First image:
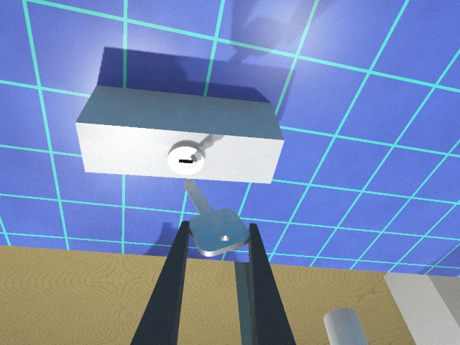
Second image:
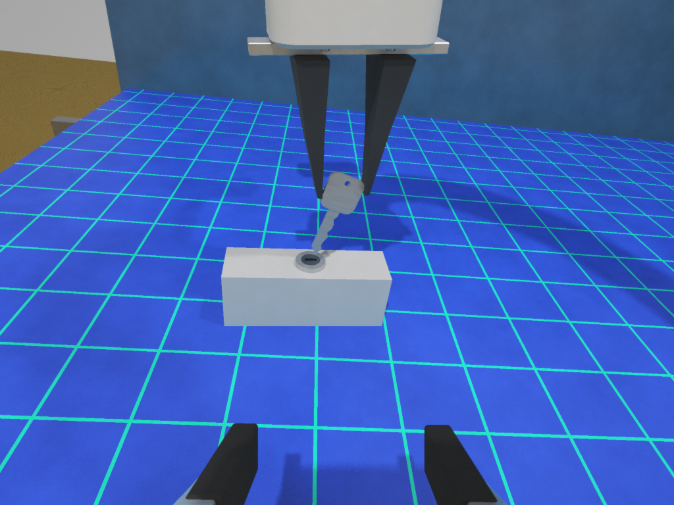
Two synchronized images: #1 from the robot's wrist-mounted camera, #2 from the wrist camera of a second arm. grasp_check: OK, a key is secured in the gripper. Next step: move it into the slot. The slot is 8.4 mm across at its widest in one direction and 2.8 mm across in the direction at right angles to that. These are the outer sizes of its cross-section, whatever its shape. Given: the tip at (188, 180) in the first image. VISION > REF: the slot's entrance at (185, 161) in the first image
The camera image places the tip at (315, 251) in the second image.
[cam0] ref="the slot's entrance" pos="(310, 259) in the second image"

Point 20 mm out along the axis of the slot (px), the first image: (184, 183)
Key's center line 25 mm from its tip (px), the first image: (203, 205)
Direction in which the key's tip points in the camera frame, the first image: [-0.42, -0.50, 0.76]
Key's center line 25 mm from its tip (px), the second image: (329, 219)
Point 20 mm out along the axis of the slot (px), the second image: (312, 236)
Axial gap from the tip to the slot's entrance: 11.4 mm
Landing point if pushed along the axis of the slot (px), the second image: (314, 264)
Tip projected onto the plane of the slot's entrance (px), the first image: (188, 168)
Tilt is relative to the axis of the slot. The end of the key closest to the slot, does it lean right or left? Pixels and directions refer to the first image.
It leans left.
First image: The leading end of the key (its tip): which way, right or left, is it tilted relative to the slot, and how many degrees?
Left, 19.7°
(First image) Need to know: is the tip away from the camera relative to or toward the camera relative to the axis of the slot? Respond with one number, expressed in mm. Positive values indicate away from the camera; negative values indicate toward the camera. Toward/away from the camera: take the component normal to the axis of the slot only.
+5.5
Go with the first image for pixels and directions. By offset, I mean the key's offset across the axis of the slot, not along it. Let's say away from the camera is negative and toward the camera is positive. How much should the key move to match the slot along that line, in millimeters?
+5.5 mm
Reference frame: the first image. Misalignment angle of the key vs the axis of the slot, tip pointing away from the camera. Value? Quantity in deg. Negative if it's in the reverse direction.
+9.9
